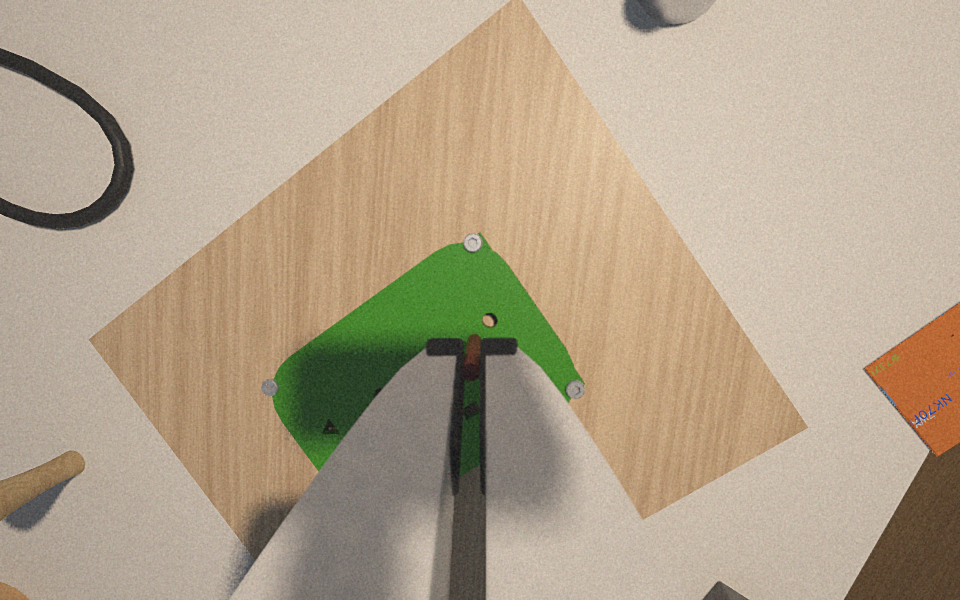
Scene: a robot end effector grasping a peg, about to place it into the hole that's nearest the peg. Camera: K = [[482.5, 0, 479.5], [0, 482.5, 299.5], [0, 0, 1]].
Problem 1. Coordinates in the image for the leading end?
[474, 341]

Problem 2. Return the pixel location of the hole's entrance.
[489, 320]

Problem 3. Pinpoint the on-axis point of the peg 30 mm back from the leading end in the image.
[471, 367]

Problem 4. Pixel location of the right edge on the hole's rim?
[497, 320]

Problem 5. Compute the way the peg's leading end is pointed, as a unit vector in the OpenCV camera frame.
[0.01, -0.13, 0.99]

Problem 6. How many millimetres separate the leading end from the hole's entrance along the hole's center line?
Can't tell exactly from nearly end-on: roughly 20 to 39 mm. A side view would help.

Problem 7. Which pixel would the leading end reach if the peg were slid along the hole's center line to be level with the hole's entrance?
[483, 325]

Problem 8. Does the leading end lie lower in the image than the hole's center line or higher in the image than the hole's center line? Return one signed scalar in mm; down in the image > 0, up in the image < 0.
1.7

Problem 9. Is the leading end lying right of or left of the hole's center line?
left

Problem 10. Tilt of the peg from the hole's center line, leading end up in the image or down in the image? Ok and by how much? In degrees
down, 0.1°

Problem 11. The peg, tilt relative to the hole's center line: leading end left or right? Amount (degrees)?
left, 5.3°

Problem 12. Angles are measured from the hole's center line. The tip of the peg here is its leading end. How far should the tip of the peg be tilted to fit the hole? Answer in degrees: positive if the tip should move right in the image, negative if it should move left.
+5.3°
